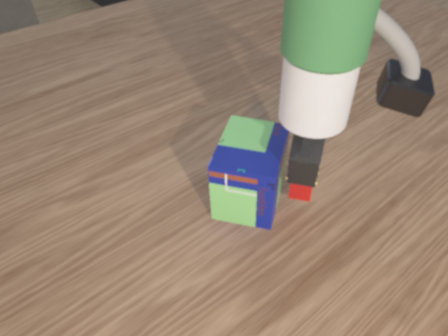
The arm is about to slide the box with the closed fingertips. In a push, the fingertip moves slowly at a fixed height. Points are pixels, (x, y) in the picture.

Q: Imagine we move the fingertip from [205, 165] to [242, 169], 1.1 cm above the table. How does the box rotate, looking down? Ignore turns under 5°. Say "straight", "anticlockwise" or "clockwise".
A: clockwise
